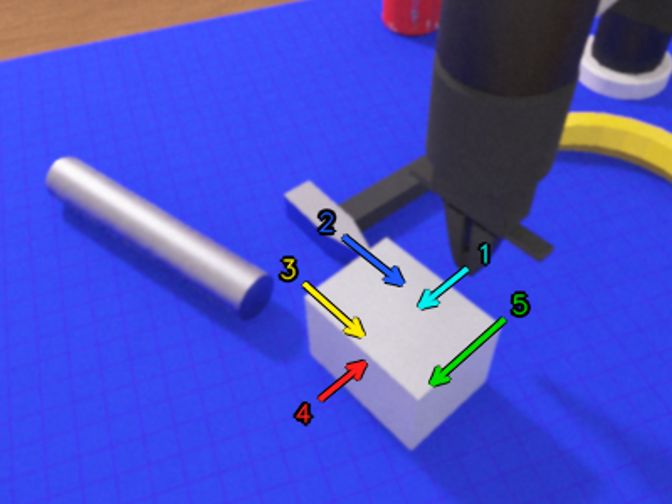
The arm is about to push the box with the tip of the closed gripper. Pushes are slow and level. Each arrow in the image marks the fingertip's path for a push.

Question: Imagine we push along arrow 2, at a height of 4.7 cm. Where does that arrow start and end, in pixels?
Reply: From (344, 237) to (400, 282)

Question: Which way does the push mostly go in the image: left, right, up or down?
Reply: right

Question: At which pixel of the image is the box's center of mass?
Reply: (398, 340)

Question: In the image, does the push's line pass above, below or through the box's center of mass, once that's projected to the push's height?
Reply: Above it

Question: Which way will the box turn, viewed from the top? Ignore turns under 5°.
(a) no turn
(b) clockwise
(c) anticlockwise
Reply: b
